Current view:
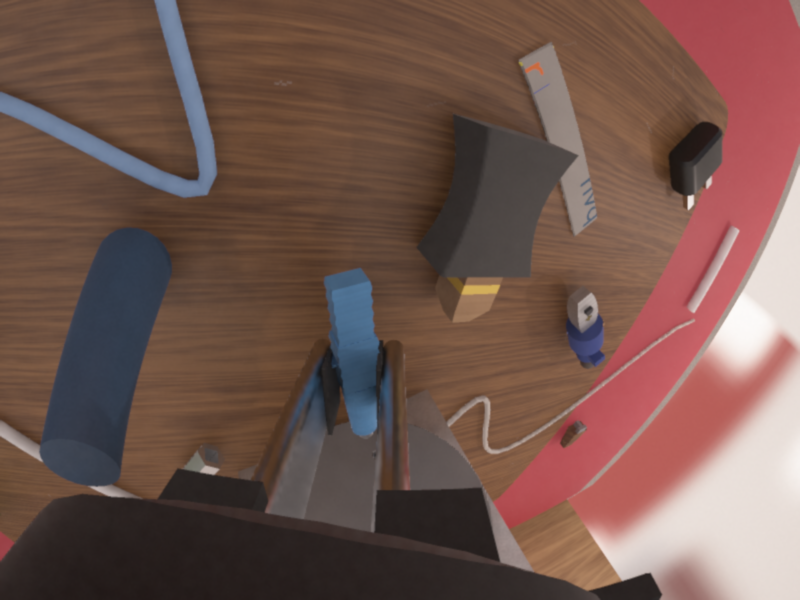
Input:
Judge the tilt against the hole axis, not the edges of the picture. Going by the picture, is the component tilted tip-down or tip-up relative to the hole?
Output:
tip-down

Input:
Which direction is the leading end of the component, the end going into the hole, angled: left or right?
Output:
left

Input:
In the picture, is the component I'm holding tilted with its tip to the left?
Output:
Yes

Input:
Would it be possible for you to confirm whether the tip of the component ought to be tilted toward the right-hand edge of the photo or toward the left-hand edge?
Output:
It ought to be tilted toward the right-hand edge.

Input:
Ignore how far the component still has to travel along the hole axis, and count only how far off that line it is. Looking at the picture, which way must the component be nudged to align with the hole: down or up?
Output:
Down

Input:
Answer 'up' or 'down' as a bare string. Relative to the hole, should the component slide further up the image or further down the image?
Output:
down

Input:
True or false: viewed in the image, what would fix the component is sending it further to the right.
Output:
True

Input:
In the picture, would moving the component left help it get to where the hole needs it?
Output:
No

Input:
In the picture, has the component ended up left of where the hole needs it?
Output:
Yes
